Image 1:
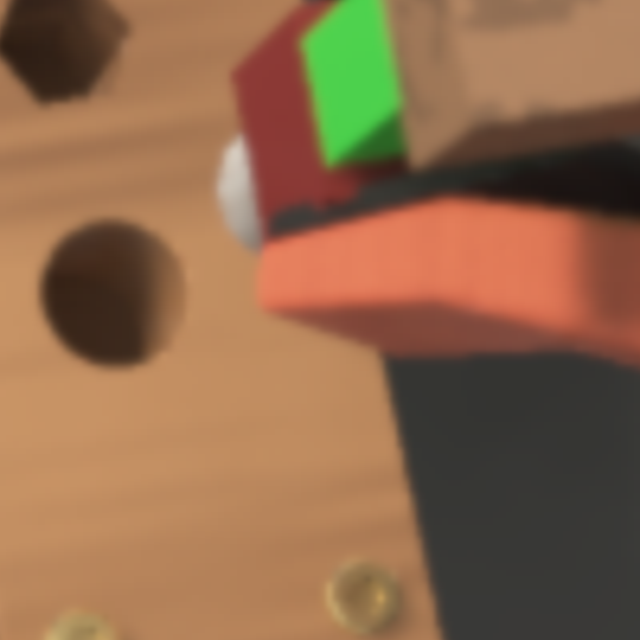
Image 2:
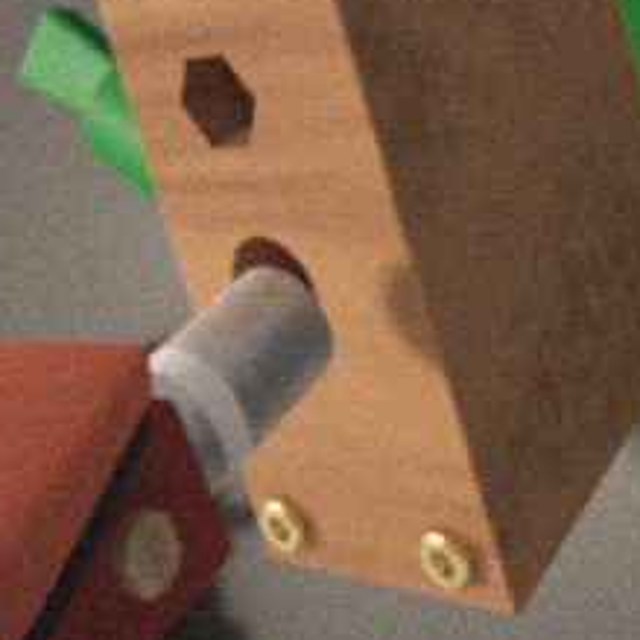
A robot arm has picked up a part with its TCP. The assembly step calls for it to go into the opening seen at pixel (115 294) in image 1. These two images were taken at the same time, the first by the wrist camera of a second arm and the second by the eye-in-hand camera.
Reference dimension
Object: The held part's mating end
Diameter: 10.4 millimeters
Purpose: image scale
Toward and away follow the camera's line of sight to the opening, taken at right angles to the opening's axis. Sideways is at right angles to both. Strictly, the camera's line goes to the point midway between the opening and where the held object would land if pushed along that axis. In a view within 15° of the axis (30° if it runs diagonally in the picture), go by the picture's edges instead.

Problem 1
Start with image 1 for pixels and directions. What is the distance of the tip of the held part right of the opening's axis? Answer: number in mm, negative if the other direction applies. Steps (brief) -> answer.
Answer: Tip at (290, 192), opening at (115, 294)
Gap along the axis ≈ 8.5 mm
Pushed straight in, it lands at (259, 225)
Its miss has a component of 144.5 px right
Scale that way ≈ 13.63 px/mm
Offset = 144.5 / 13.63 = 10.6 mm
Final answer: 10.6
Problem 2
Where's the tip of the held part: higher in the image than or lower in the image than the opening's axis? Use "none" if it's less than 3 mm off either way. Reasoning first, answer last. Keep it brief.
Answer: Tip at (290, 192), opening at (115, 294)
Gap along the axis ≈ 8.5 mm
Pushed straight in, it lands at (259, 225)
Its miss has a component of 73.3 px up in the image
Scale that way ≈ 13.6 px/mm
Offset = 73.3 / 13.6 = 5.4 mm
Final answer: Higher
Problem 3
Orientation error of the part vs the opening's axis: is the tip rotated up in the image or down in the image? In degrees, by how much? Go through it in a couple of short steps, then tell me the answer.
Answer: Tip at (290, 192)
30 mm back along its center line: (413, 90)
If it were straight, that would be at (416, 54)
The difference has a component of 35.8 px down in the image
At about 15.76 px/mm, that's 35.8 / 15.76 = 2.3 mm
Its back end leans asin(2.3 / 30) = 4° that way, so its tip points up in the image
Final answer: 4 deg up
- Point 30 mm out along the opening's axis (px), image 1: (216, 172)
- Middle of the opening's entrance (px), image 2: (274, 290)
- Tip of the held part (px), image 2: (287, 320)
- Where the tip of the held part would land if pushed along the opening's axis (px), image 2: (353, 262)
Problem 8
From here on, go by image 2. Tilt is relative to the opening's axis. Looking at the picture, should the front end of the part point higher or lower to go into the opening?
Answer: lower
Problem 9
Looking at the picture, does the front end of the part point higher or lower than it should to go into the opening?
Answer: higher
